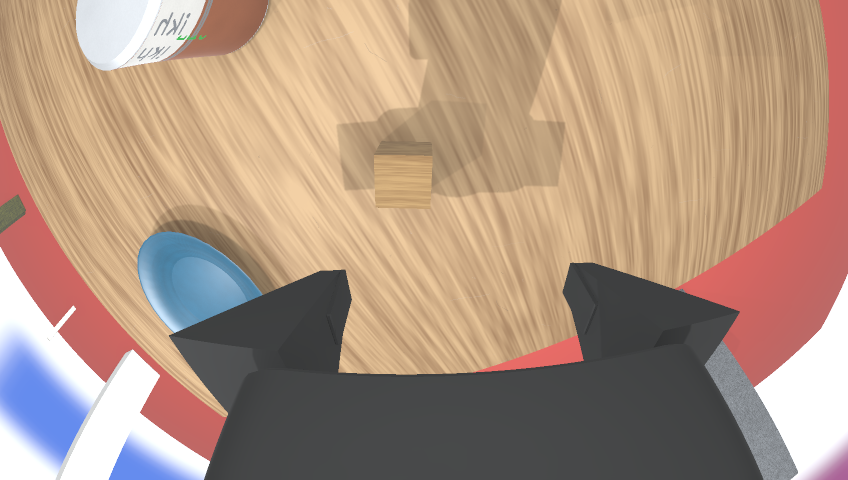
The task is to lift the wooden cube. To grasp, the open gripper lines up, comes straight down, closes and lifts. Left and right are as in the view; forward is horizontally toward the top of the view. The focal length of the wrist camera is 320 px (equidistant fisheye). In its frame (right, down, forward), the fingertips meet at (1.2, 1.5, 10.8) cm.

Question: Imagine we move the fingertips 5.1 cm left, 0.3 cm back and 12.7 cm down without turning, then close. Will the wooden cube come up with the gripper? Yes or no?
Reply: No

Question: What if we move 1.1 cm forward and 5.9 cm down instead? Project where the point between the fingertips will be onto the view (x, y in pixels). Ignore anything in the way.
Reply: (450, 188)

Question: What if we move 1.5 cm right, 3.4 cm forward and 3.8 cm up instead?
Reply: (567, 265)

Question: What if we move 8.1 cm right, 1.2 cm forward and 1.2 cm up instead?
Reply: (678, 269)

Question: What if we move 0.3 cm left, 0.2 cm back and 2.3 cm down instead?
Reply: (446, 251)
